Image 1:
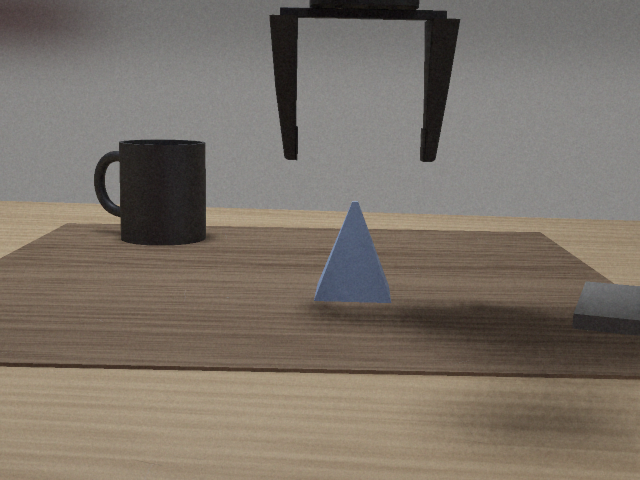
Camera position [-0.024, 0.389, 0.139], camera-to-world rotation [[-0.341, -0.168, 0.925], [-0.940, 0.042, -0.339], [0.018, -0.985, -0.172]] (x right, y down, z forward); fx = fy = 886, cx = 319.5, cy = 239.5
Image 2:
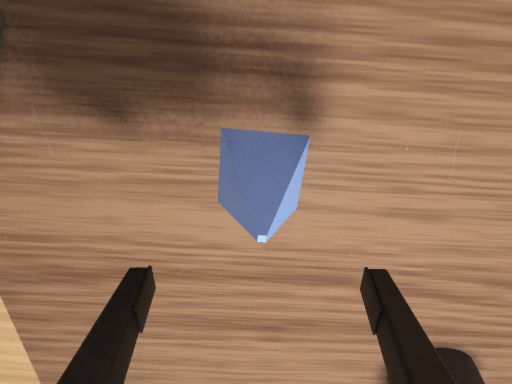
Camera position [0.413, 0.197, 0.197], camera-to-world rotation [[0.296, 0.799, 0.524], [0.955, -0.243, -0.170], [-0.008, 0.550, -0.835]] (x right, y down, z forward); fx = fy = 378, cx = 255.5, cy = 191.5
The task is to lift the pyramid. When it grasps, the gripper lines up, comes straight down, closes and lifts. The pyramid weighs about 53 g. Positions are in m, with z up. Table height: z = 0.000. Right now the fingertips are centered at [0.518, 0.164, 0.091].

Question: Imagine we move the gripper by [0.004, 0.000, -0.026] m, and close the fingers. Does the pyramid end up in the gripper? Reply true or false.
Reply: false

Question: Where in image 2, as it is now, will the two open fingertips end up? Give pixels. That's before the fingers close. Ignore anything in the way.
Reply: [171, 241] and [351, 242]

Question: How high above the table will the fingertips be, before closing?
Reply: 0.065 m

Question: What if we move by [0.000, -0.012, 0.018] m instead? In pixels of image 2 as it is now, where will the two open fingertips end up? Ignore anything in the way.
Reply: [112, 320] and [341, 322]

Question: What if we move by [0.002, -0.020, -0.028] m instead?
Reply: [131, 244] and [307, 245]

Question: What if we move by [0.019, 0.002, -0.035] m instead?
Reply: [190, 250] and [355, 251]

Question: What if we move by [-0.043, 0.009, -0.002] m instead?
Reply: [123, 177] and [367, 179]

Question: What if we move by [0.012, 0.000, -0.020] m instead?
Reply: [175, 262] and [356, 264]

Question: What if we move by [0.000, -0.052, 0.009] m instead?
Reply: [29, 320] and [235, 322]

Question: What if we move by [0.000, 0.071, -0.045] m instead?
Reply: [315, 173] and [493, 174]
